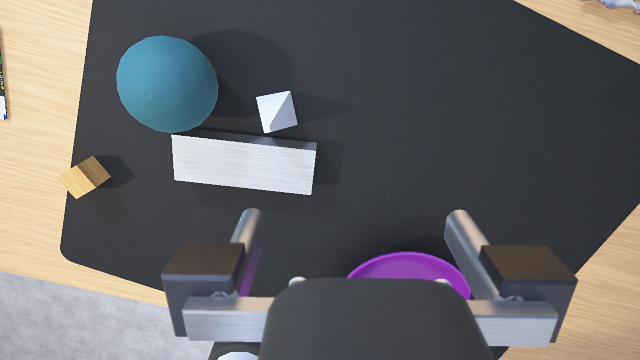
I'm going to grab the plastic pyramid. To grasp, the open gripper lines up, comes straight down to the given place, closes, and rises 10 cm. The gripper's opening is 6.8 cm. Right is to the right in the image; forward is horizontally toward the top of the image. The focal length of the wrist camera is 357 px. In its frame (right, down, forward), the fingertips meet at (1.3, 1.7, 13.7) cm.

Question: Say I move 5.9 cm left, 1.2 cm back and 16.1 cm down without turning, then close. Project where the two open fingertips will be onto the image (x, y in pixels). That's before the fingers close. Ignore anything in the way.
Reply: (226, 132) and (310, 132)

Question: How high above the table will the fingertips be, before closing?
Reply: 4.5 cm

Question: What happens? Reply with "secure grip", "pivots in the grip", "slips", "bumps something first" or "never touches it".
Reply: secure grip
